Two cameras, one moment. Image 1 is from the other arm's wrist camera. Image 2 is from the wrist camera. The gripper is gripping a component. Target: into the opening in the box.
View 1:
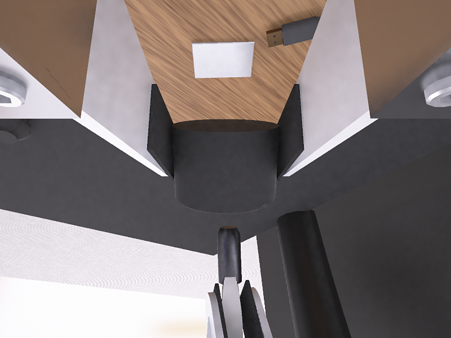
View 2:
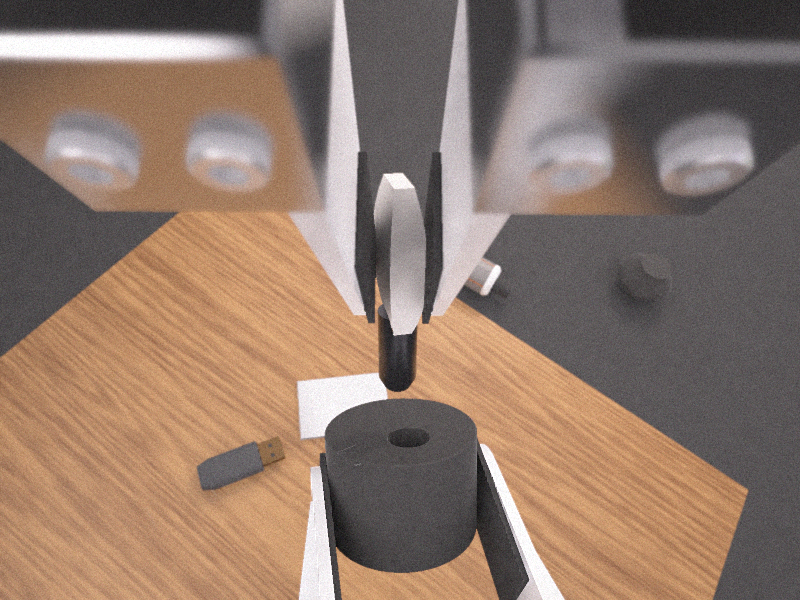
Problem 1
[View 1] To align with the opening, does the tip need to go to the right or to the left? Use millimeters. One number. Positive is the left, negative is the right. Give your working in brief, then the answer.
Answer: Tip at (228, 227), opening at (223, 199)
Gap along the axis ≈ 12.3 mm
Pushed straight in, it lands at (228, 196)
Its miss has a component of 4.8 px to the right
Scale that way ≈ 2.78 px/mm
Offset = 4.8 / 2.78 = 1.7 mm
So: 1.7
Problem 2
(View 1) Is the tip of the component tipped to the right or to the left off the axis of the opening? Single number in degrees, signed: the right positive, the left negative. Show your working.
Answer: Tip at (228, 227)
30 mm back along its center line: (231, 308)
If it were straight, that would be at (227, 294)
The difference has a component of 3.0 px to the right
At about 2.58 px/mm, that's 3.0 / 2.58 = 1.2 mm
Its tail end leans asin(1.2 / 30) = 2° that way, so its tip points to the left
So: -2
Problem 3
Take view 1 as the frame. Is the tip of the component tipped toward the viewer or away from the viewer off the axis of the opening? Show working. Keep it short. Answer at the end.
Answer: Tip at (228, 227)
30 mm back along its center line: (231, 308)
If it were straight, that would be at (227, 294)
The difference has a component of 16.6 px toward the viewer
At about 1.83 px/mm, that's 16.6 / 1.83 = 9.1 mm
Its tail end leans asin(9.1 / 30) = 18° that way, so its tip points away from the viewer
So: Away
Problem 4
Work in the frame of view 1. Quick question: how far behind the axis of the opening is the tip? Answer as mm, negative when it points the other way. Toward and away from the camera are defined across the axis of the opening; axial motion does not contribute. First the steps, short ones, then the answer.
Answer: View 1: tip at (228, 227), opening at (223, 199)
View 2: tip at (397, 383), opening at (408, 437)
Let g be the gap along the axis, d the offset away from view 1's camera, and s the offset to the right in view 1
s ≈ 1.7 mm
In view 1 it looks 10.4 mm out along the axis: 0.93 g - 0.37 d = 10.4
In view 2 it looks 12.1 mm out along the axis: 0.9 g + 0.43 d - 0.1 s = 12.1
Solving: g = 12.3 mm, d = 2.8 mm
So: 2.8
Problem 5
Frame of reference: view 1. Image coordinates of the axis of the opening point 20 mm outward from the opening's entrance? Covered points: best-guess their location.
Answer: (223, 249)
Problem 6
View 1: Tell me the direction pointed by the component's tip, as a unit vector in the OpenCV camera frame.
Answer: [-0.03, -1.00, 0.04]
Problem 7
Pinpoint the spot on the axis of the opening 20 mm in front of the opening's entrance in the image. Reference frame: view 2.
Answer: (406, 355)
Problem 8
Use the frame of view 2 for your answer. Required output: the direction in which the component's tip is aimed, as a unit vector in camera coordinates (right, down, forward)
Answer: [-0.01, 0.87, 0.49]
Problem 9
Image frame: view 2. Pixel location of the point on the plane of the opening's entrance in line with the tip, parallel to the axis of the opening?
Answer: (398, 432)
